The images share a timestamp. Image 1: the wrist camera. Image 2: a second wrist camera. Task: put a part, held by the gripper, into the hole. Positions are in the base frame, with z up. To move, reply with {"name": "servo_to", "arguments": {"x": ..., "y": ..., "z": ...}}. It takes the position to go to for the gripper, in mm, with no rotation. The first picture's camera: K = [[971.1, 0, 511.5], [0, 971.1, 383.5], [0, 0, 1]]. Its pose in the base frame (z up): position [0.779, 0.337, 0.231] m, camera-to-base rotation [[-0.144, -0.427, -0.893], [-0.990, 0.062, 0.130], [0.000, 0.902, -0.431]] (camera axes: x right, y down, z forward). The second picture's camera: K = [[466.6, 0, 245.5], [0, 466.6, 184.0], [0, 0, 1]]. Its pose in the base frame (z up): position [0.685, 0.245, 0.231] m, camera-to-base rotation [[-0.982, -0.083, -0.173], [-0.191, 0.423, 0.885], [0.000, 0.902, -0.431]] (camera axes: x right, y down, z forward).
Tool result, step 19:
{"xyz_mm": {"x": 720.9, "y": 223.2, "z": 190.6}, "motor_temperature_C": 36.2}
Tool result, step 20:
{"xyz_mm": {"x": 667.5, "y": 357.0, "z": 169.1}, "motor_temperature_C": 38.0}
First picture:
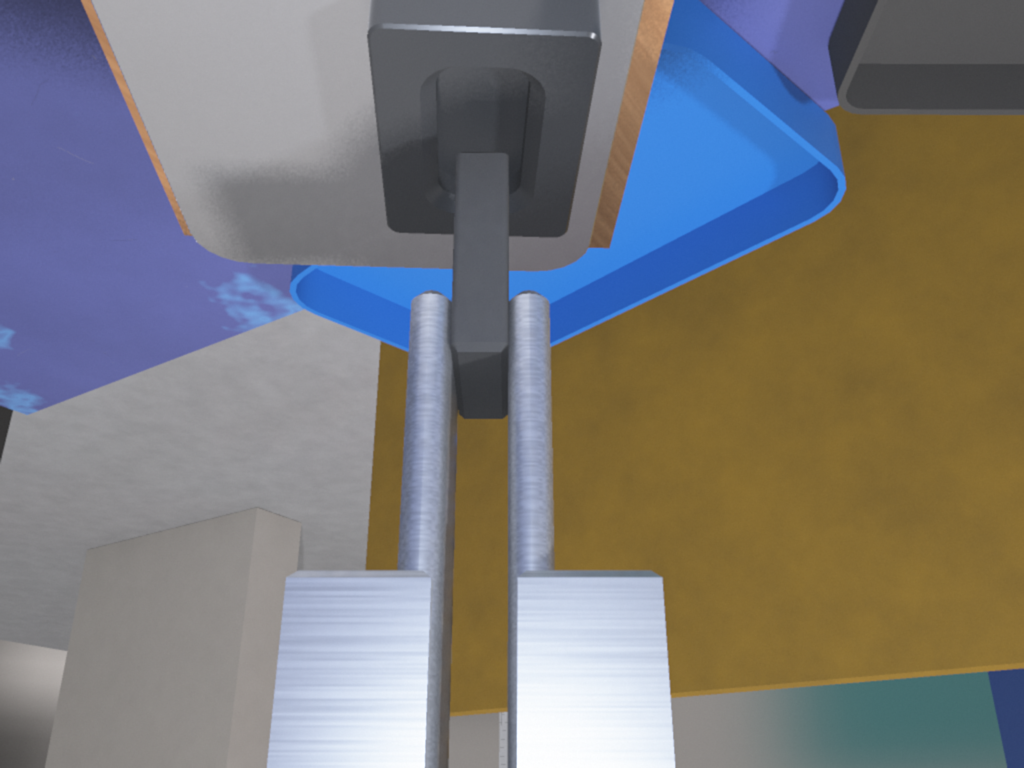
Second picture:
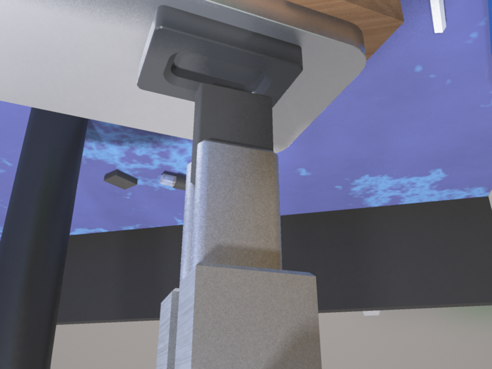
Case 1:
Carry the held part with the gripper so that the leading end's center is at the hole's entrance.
{"name": "servo_to", "arguments": {"x": 672.4, "y": 356.7, "z": 164.3}}
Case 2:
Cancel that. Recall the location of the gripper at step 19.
{"x": 720.9, "y": 223.2, "z": 190.6}
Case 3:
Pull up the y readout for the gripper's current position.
357.0
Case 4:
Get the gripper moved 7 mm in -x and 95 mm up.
{"name": "servo_to", "arguments": {"x": 660.5, "y": 357.0, "z": 264.1}}
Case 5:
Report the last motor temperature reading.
38.0 C
